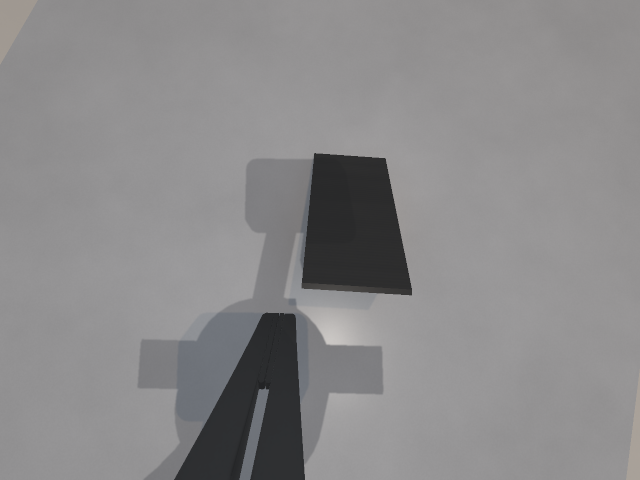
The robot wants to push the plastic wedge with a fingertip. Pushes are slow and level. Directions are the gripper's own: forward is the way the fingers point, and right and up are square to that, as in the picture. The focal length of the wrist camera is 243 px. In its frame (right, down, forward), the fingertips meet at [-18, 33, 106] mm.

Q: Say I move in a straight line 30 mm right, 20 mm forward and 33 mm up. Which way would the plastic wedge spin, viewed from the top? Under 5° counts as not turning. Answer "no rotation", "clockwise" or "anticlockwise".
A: no rotation

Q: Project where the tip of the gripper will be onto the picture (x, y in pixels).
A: [349, 231]

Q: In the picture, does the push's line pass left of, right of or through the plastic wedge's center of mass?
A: Through it

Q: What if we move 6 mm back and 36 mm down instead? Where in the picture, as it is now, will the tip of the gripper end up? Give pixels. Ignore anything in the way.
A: [279, 384]

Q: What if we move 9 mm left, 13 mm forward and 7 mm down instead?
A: [266, 307]
